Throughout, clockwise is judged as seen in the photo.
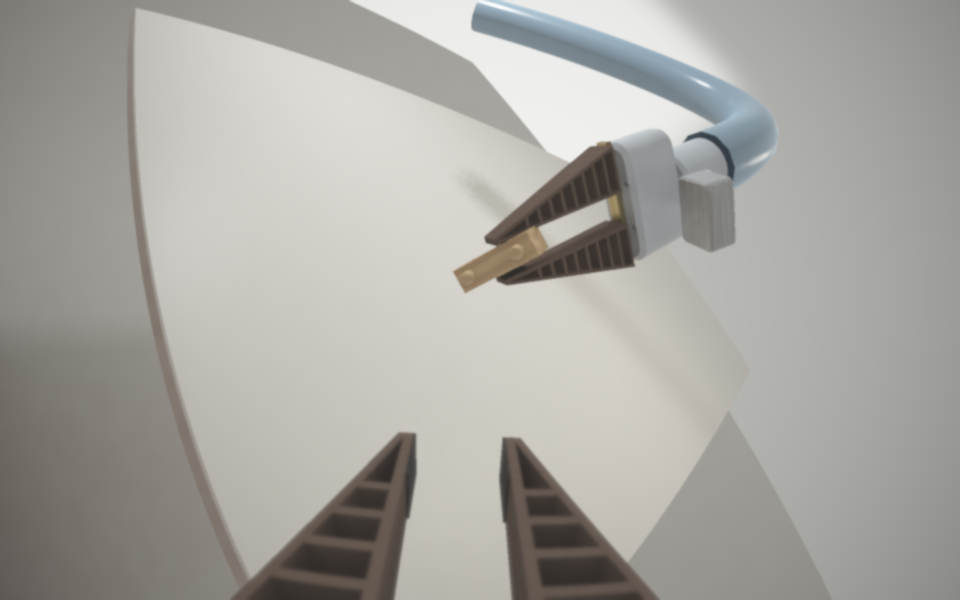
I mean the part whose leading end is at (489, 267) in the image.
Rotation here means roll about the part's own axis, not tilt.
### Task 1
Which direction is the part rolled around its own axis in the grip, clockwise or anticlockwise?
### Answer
Anticlockwise
